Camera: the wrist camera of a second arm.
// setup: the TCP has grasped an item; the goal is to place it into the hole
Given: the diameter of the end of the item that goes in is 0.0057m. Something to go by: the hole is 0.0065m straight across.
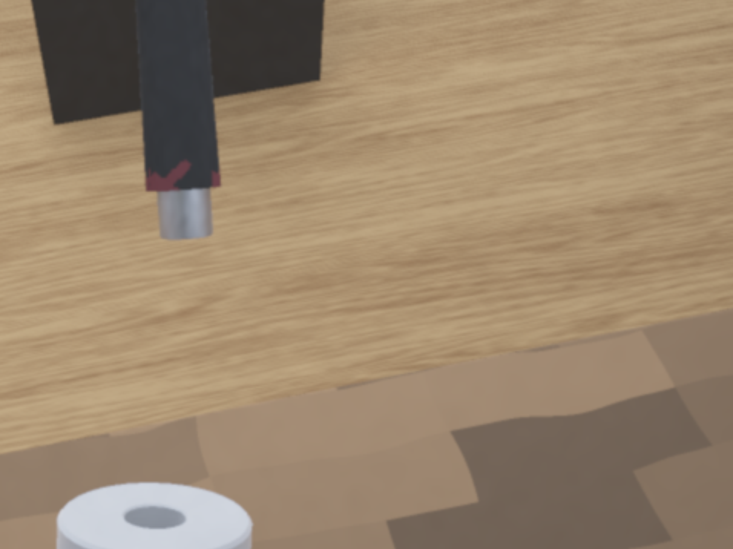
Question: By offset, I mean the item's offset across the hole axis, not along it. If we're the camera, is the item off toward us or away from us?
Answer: away from us
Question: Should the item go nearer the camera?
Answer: Yes
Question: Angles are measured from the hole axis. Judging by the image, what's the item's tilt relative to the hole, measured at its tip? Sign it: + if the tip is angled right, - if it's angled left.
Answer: 6°
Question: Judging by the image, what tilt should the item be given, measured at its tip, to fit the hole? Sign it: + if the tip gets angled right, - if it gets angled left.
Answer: -6°
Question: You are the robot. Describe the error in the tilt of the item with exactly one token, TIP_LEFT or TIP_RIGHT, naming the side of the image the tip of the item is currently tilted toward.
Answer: TIP_RIGHT
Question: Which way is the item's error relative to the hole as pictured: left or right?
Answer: Right
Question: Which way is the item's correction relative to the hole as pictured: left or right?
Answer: Left
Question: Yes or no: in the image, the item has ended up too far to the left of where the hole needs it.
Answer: No
